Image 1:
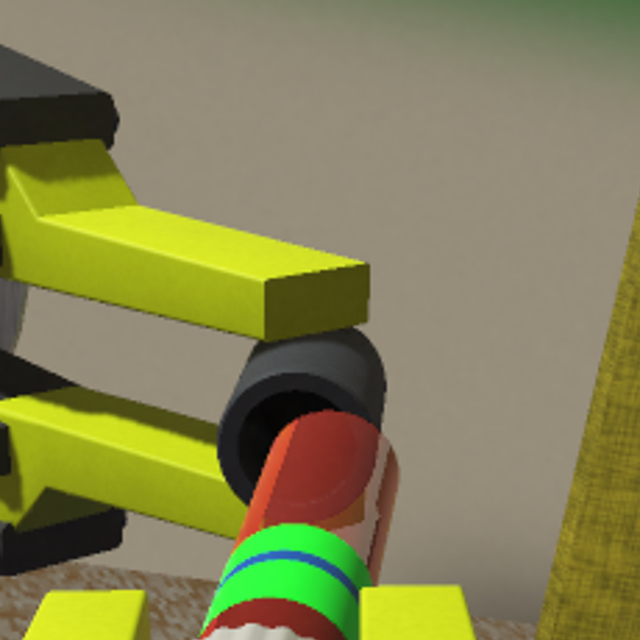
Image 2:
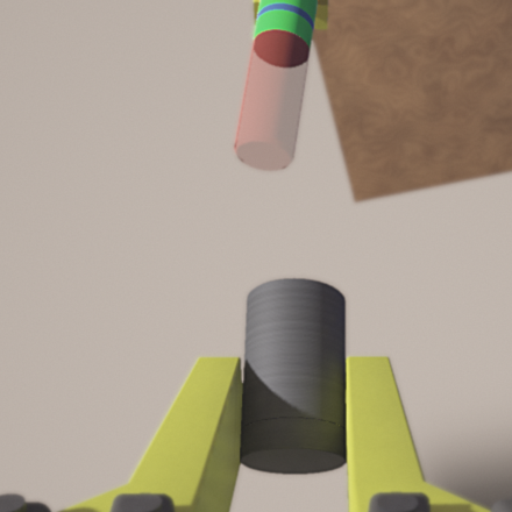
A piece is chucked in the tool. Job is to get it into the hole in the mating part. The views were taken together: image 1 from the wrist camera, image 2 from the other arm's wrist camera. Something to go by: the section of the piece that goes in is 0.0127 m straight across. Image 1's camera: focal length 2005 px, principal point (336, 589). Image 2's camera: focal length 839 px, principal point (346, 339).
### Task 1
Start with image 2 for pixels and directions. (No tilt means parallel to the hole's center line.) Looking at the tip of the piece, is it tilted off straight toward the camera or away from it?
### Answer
Away
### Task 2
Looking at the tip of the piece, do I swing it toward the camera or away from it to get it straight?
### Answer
Toward
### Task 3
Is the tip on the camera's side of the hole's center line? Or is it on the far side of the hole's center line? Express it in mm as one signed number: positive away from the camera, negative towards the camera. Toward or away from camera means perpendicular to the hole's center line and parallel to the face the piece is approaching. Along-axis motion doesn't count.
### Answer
6.9
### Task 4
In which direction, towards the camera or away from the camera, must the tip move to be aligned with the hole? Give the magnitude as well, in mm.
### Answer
Towards, 6.9 mm
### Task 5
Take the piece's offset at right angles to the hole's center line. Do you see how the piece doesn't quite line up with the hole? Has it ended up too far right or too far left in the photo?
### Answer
It's ended up too far left.
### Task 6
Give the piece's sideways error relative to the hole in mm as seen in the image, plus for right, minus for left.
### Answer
-7.2 mm
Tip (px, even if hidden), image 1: (334, 469)
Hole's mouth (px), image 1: (296, 448)
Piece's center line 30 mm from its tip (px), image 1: (293, 608)
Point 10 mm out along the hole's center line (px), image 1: (289, 472)
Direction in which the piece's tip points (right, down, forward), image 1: [0.11, -0.43, 0.89]
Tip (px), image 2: (263, 156)
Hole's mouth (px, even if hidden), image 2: (296, 299)
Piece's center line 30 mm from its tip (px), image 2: (283, 39)
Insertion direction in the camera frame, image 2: [0.01, 0.92, -0.38]
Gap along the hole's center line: 35.7 mm
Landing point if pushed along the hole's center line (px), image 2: (257, 313)
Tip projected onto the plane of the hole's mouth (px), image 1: (352, 382)
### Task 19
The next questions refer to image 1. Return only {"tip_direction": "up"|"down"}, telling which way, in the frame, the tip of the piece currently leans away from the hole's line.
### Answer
{"tip_direction": "up"}
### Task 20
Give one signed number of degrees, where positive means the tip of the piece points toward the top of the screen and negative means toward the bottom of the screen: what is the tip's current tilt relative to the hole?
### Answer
6.7
